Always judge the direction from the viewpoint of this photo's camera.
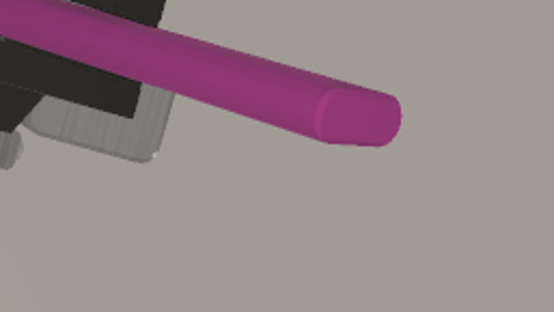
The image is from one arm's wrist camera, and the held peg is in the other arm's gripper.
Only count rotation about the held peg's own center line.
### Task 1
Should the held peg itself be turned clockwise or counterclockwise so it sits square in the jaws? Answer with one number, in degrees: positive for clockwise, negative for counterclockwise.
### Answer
9

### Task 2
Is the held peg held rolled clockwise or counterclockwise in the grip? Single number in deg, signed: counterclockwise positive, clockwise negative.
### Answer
9
